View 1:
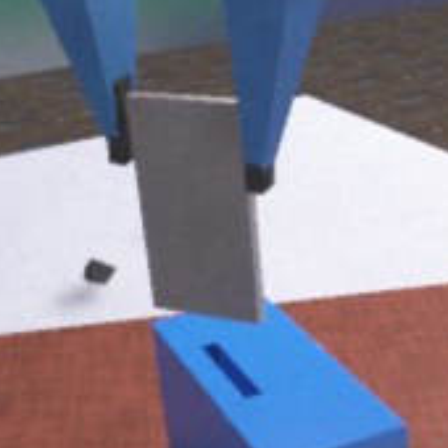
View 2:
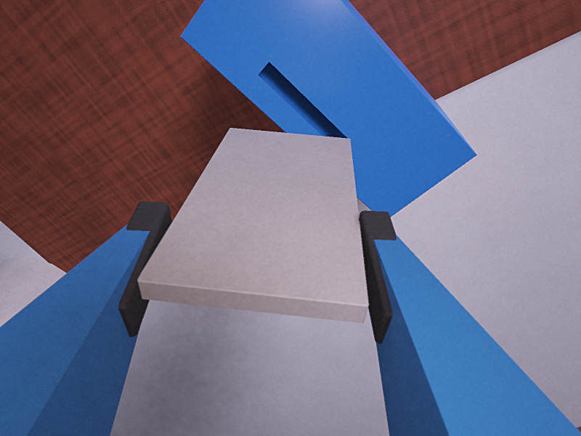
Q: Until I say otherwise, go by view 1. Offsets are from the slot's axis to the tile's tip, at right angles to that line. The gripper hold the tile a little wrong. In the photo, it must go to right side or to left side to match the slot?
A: Right side
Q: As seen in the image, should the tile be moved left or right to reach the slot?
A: Right
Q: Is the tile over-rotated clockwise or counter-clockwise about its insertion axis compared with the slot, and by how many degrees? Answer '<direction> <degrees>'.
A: counter-clockwise 39
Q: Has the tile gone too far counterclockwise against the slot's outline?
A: Yes
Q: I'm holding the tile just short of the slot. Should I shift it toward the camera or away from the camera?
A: I should shift it away from the camera.
